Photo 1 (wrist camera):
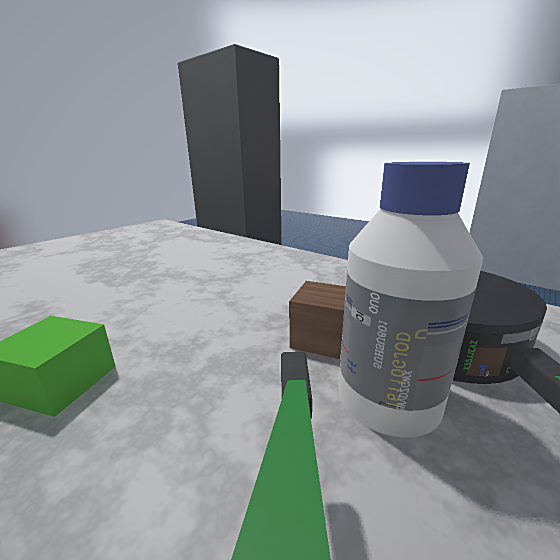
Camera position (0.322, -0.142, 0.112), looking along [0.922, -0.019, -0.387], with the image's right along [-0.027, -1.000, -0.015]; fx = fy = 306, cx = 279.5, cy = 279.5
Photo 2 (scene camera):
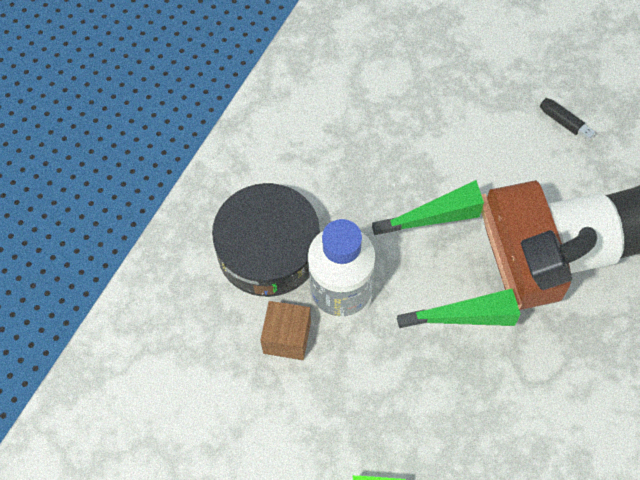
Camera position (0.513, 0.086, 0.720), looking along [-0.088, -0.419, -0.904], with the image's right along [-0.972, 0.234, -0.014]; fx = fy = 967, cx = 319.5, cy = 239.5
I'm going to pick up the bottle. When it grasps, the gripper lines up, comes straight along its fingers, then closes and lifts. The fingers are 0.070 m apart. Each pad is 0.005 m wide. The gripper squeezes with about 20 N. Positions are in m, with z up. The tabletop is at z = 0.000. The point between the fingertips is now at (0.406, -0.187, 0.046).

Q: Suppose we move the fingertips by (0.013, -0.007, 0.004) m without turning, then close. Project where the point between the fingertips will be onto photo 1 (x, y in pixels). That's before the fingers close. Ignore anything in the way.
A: (415, 328)

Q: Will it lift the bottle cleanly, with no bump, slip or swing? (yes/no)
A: no

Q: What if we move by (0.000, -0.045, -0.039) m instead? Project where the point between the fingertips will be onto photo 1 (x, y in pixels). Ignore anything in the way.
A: (507, 437)

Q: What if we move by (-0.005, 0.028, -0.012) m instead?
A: (328, 401)

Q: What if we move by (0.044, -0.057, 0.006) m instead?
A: (492, 286)
